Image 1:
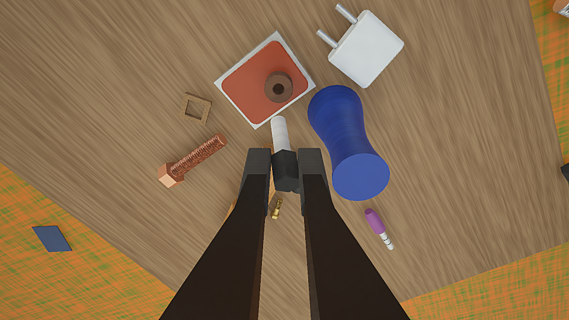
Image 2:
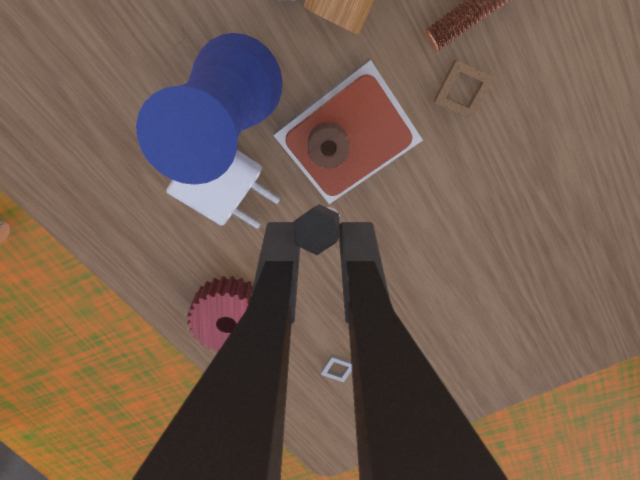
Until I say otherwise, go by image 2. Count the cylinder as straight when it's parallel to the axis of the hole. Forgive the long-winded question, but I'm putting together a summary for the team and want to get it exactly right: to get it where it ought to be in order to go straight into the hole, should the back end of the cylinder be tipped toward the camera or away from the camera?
Away

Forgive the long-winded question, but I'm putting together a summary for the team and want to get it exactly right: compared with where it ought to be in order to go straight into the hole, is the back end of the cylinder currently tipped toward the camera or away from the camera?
Toward

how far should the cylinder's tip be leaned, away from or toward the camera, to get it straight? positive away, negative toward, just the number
-21°

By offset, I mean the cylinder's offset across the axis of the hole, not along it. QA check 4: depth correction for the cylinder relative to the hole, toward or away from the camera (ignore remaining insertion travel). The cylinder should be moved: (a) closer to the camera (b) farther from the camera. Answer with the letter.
a

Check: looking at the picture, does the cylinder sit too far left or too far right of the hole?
Too far left

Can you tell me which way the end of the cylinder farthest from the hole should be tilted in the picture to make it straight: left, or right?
Right

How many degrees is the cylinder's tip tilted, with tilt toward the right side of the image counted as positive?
6°
